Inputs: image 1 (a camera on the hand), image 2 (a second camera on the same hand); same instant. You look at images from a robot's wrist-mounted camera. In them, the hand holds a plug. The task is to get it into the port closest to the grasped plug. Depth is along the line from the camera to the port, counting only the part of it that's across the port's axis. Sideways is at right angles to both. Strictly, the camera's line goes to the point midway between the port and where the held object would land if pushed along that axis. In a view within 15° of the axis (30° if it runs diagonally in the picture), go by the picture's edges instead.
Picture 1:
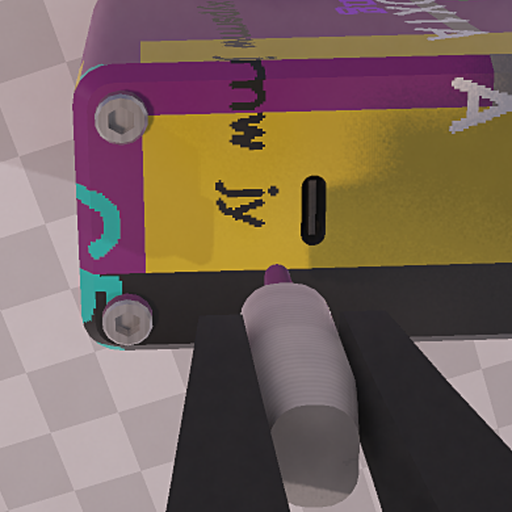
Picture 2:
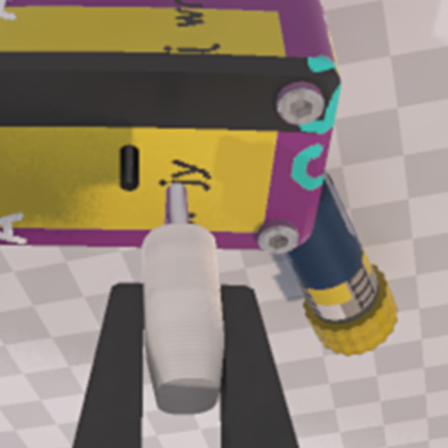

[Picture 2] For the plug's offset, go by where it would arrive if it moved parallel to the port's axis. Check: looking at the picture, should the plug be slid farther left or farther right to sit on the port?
Farther left
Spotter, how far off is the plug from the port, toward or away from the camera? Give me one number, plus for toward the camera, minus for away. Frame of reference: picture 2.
+4.6 mm
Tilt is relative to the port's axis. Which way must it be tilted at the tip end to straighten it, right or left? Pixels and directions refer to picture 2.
right
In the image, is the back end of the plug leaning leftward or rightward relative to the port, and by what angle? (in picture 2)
Rightward, 2°
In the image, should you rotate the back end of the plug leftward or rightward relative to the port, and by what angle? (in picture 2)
Leftward, 2°
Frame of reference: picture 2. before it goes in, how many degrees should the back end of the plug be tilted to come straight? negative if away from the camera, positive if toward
+5°
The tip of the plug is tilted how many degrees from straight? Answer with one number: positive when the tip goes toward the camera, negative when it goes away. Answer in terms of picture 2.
+5°
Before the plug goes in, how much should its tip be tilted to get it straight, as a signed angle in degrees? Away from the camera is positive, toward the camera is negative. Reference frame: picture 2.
+5°
